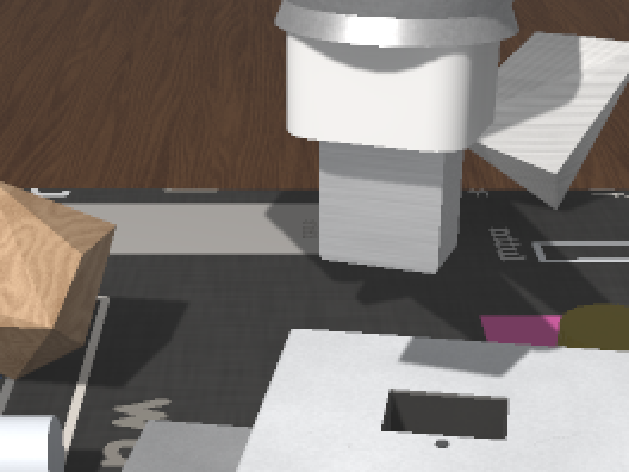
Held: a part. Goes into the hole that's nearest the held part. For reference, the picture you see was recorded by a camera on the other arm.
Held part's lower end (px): [389, 254]
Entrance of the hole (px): [446, 413]
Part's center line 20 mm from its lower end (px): [394, 108]
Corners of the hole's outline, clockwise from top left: [392, 390], [506, 398], [504, 438], [383, 429]
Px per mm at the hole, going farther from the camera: 3.2

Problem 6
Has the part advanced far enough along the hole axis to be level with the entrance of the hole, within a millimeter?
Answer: No
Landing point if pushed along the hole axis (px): [384, 413]

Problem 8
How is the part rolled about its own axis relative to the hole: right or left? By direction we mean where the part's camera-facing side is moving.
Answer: Left

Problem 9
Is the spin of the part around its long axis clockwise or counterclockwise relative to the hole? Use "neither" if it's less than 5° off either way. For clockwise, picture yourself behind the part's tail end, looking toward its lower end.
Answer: Clockwise

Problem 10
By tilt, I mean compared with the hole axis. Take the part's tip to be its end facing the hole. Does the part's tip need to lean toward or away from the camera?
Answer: It needs to lean away from the camera.

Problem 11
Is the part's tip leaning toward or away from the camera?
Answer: It's leaning toward the camera.

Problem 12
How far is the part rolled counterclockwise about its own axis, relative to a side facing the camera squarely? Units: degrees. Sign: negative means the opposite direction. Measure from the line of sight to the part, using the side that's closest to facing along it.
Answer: -15.5
